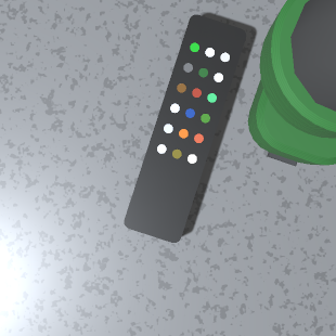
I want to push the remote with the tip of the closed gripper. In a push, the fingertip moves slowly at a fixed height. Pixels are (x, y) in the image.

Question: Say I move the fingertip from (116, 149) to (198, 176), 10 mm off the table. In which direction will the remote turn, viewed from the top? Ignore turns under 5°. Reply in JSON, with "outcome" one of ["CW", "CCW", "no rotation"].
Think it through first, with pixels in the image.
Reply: In the image, it goes mostly right.
The center of mass is at (185, 129).
The push's line passes below the center of mass.
Pushing right, below the center of mass, turns it counterclockwise.
Answer: {"outcome": "CCW"}
